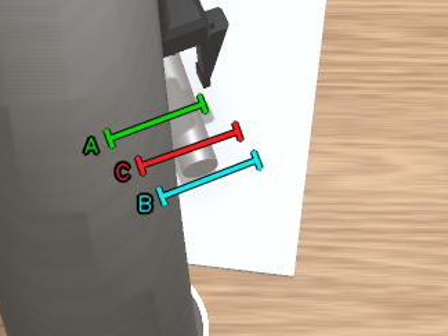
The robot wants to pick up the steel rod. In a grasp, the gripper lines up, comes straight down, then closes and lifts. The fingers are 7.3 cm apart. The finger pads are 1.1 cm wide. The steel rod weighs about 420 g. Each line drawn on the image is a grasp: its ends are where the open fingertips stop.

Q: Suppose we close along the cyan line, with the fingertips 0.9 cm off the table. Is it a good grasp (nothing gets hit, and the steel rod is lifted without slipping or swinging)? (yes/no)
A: no
